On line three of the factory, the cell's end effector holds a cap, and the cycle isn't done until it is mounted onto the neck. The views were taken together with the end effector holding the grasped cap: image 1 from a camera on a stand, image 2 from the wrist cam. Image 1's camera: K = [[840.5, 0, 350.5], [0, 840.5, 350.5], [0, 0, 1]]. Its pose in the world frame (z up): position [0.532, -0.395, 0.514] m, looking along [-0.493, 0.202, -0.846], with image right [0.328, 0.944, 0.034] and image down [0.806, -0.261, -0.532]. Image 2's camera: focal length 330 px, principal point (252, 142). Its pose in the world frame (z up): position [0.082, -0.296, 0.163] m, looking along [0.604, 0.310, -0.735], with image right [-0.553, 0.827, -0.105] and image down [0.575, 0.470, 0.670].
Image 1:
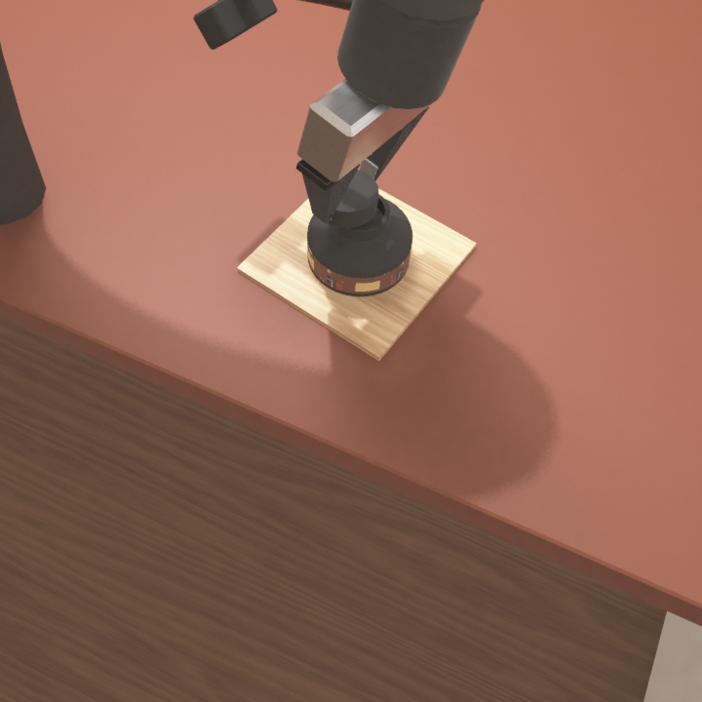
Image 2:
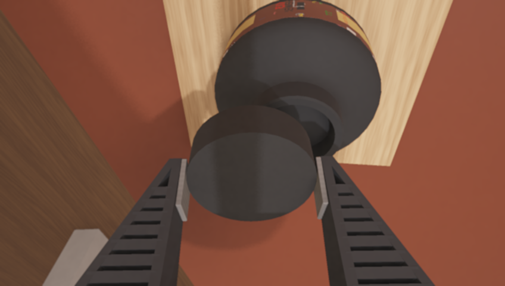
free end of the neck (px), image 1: (361, 209)
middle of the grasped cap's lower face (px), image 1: (344, 205)
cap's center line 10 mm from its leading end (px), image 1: (345, 194)
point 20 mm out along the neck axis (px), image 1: (363, 189)
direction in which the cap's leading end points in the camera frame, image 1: [-0.09, 0.62, 0.78]
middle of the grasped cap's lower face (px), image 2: (251, 153)
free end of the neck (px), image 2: (294, 137)
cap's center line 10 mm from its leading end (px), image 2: (251, 172)
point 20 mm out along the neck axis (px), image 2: (293, 172)
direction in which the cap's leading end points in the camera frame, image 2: [-0.01, -0.66, 0.75]
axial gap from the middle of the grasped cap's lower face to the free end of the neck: 16 mm
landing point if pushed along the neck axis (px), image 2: (255, 127)
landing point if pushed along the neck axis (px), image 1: (343, 220)
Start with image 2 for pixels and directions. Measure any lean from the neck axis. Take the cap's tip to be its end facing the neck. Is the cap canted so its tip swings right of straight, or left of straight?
Left
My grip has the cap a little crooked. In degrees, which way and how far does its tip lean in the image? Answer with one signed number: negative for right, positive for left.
7°
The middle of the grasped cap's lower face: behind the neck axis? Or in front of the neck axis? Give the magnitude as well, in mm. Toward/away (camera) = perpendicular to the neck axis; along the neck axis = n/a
3 mm in front
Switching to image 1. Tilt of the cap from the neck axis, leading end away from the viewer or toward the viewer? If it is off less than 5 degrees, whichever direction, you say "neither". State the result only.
toward
